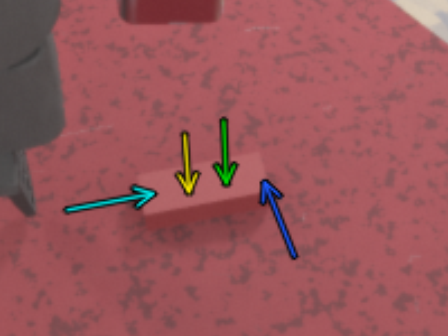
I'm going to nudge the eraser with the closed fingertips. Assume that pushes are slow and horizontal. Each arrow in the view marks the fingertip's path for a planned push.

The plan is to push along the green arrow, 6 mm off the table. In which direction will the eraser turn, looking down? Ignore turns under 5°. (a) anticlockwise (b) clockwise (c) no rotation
b
